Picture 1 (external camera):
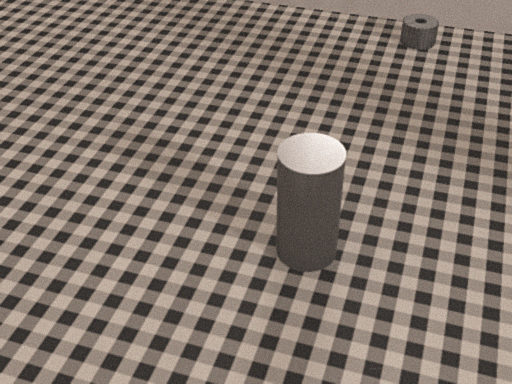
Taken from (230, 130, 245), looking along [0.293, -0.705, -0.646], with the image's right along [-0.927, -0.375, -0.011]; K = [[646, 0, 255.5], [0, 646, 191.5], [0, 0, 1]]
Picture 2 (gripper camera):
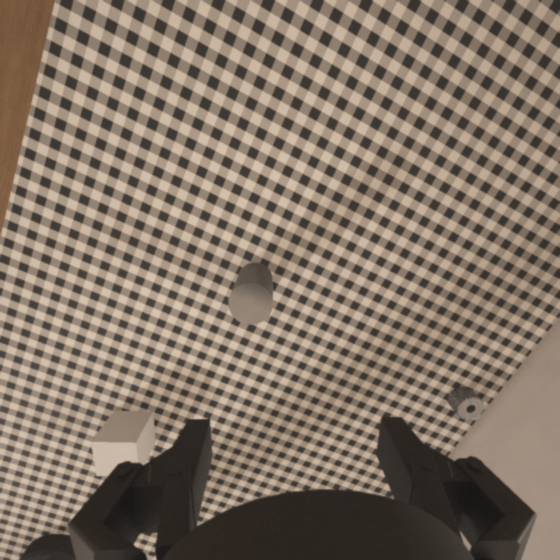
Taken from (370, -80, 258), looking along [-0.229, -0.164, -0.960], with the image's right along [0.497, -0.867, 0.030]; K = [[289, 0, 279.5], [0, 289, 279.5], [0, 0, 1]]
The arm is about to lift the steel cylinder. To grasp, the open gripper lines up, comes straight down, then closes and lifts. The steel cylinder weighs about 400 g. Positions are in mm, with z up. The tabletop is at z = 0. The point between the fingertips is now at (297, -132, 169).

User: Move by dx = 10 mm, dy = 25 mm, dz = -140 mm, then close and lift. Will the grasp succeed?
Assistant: Yes.
